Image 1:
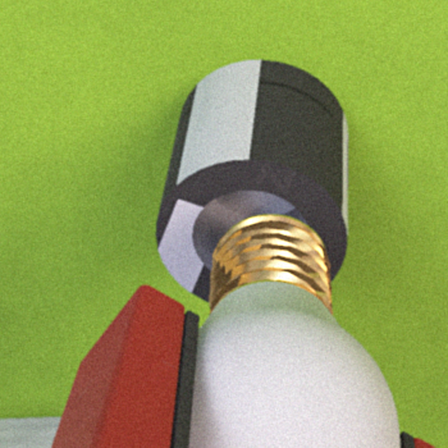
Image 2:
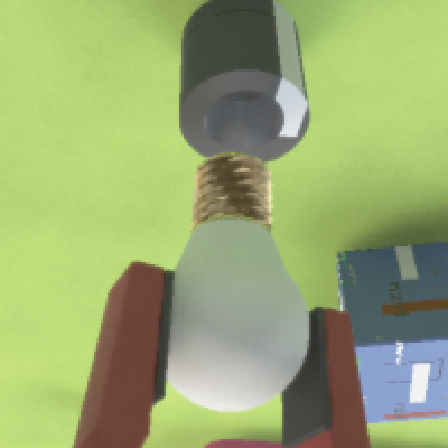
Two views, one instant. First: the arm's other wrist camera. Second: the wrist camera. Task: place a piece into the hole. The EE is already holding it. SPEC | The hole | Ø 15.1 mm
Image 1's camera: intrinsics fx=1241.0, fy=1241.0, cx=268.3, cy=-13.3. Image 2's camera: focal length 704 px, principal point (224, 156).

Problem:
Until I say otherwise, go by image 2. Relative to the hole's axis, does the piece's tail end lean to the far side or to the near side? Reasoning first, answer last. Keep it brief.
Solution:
If it were straight, the piece would be seen about 48° from end-on
It's seen about 54° from end-on
Its tail end leans 54 - 48 = 6° to the far side, so its leading end points to the near side
Answer: far side
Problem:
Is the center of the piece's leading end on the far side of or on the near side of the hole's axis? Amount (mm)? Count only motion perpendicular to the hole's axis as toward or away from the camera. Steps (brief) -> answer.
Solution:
Image 2: leading end at (232, 174), hole at (244, 121)
Image 1: leading end at (270, 261), hole at (251, 238)
Let g be the gap along the axis, d the offset away from image 2's camera, and s the offset to the right in image 2
s ≈ -2.5 mm
In image 2 it looks 9.4 mm out along the axis: 0.69 g + 0.72 d + 0.01 s = 9.4
In image 1 it looks 2.3 mm out along the axis: 0.63 g - 0.78 d - 0.01 s = 2.3
Solving: g = 9.1 mm, d = 4.4 mm
Answer: far side, 4.4 mm
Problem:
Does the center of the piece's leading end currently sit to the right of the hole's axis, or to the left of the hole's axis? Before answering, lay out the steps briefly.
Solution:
Leading end at (232, 174), hole at (244, 121)
Gap along the axis ≈ 9.1 mm
Pushed straight in, it lands at (231, 138)
Its miss has a component of 13.4 px left
Scale that way ≈ 5.33 px/mm
Offset = 13.4 / 5.33 = 2.5 mm
Answer: left
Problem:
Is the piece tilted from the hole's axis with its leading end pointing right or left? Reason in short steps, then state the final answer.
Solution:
Leading end at (232, 174)
30 mm back along its center line: (229, 330)
If it were straight, that would be at (238, 320)
The difference has a component of 9.1 px left
At about 6.52 px/mm, that's 9.1 / 6.52 = 1.4 mm
Its tail end leans asin(1.4 / 30) = 3° that way, so its leading end points right
Answer: right
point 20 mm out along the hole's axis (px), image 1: (238, 352)
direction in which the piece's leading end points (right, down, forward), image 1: [0.00, -0.37, 0.93]
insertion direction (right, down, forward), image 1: [0.06, -0.46, 0.89]
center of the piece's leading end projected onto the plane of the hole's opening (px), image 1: (274, 213)
